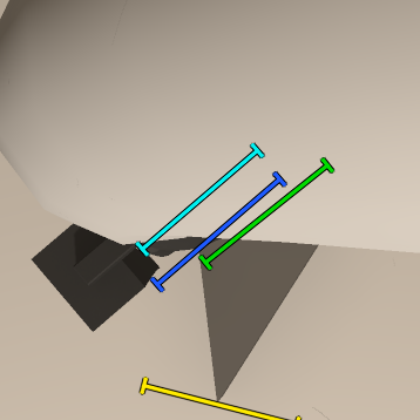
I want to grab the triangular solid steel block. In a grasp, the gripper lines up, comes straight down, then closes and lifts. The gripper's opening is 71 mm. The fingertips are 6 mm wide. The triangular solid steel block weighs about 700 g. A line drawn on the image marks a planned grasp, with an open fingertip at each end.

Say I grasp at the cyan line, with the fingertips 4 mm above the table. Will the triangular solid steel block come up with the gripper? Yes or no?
No
